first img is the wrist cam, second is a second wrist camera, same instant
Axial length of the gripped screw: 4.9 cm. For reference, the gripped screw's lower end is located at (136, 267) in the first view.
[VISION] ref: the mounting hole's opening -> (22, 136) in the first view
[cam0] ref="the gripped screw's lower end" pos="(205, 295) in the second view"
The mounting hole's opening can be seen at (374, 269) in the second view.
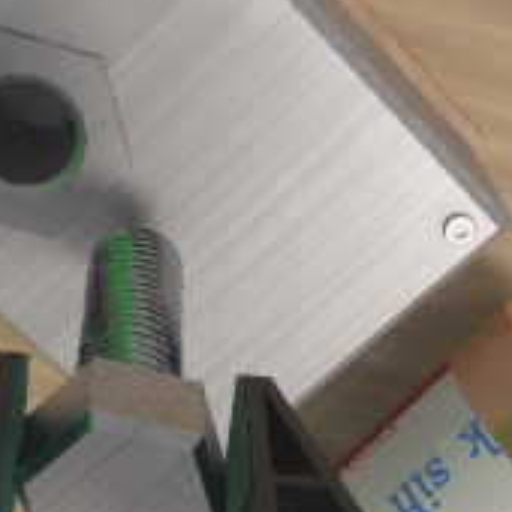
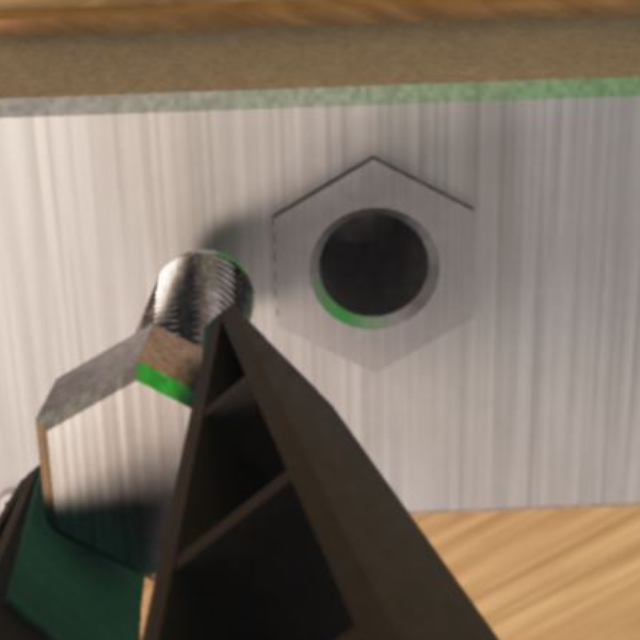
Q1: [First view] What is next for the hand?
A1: Tilt the gripped screw's back end 5° toward the viewer, pivoting on its leading end. Shift the gripped screw 17.3 mm to the left and 10.8 mm toward the viewer. Then slide it straight in.
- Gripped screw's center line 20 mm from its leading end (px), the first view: (131, 349)
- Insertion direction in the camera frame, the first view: [-0.03, -0.43, 0.90]
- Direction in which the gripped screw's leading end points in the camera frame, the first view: [-0.04, -0.52, 0.86]
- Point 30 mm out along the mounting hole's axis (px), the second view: (394, 375)
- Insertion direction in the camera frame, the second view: [-0.03, -0.43, 0.90]
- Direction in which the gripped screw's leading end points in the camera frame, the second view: [0.05, -0.38, 0.93]
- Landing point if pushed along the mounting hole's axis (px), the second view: (207, 274)
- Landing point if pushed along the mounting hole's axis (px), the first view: (138, 248)
